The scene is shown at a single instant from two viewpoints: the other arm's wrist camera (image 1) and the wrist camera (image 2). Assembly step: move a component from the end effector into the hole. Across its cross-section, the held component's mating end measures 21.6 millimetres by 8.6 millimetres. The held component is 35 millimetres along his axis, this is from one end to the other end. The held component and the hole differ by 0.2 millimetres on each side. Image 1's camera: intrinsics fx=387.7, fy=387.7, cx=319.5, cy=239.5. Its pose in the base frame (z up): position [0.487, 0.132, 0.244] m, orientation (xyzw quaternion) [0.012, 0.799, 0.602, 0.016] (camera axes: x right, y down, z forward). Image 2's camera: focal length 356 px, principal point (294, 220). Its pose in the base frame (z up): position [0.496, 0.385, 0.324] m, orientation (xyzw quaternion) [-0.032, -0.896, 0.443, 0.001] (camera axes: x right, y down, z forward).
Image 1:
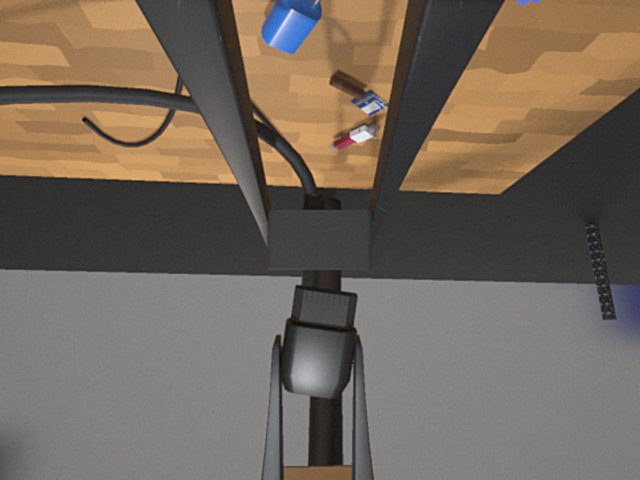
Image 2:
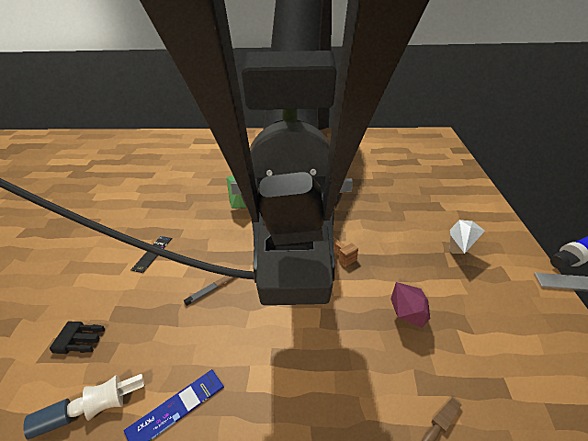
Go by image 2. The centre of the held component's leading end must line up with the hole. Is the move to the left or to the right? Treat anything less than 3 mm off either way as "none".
left
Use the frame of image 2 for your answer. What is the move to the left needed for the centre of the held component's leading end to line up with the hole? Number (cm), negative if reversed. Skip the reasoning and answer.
0.43
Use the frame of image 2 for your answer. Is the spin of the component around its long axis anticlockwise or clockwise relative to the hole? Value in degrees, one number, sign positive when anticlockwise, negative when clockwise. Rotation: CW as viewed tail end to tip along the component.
-0.1
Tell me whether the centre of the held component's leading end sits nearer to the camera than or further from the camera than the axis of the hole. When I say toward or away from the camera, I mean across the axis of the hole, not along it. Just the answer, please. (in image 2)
nearer
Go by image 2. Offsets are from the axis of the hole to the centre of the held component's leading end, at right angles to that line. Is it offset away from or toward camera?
Toward
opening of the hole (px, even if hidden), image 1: (313, 267)
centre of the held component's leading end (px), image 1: (326, 290)
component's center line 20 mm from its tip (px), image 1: (318, 348)
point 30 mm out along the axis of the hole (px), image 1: (314, 355)
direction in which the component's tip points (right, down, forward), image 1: [0.14, -0.99, -0.03]
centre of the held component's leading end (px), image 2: (298, 234)
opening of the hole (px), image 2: (289, 241)
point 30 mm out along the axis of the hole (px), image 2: (287, 201)
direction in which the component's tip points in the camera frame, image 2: [0.15, 0.56, 0.82]
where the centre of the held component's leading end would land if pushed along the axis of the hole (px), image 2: (298, 244)
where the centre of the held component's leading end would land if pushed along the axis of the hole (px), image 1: (326, 266)
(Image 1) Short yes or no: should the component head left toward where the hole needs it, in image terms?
Yes
